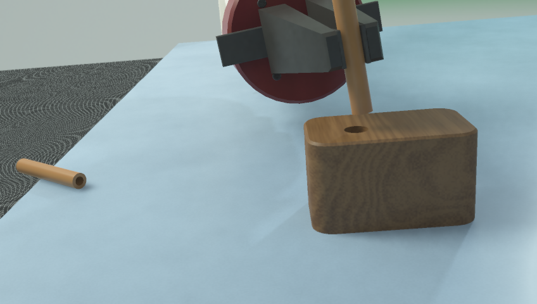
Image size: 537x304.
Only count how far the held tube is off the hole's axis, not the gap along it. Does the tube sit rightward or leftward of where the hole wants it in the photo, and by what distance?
Rightward, 3 mm

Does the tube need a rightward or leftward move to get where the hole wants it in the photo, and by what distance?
Leftward, 3 mm

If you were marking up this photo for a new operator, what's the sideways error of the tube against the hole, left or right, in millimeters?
Right, 3 mm

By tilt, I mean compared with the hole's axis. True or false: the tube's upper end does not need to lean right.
false
